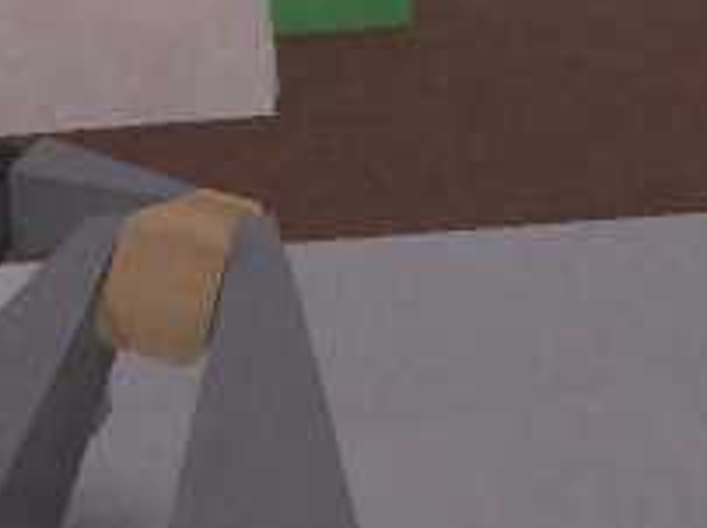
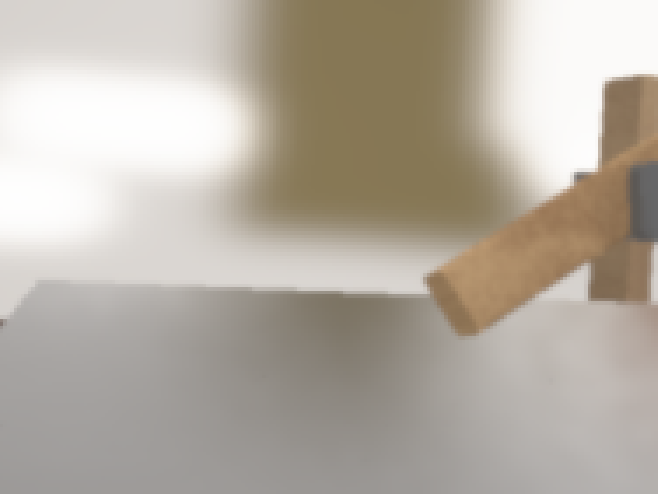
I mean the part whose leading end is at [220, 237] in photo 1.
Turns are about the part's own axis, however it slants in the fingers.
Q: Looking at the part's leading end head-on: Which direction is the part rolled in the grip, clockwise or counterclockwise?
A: counterclockwise
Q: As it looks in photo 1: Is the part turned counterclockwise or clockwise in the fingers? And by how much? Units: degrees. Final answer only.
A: clockwise, 12.3°
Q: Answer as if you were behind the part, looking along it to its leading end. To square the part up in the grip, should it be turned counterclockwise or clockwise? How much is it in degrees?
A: counterclockwise, 12.3°
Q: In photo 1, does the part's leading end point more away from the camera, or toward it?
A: away
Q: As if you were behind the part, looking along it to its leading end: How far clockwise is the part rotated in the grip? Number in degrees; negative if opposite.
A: 12.3
